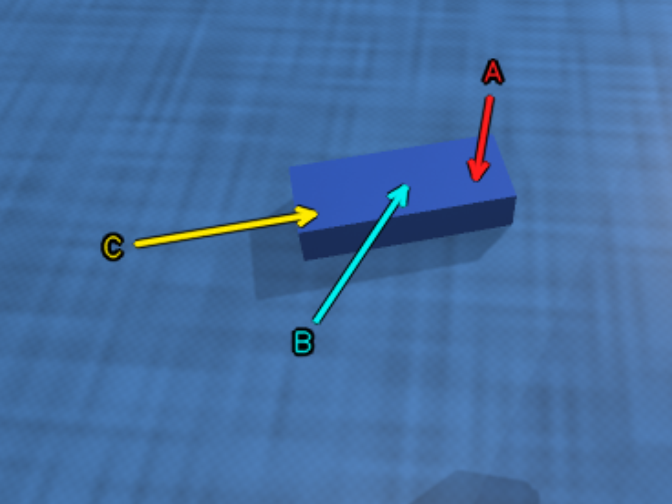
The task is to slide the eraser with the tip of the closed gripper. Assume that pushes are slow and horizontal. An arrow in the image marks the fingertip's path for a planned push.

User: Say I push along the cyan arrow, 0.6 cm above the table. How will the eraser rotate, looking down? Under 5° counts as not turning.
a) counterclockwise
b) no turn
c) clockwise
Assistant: c
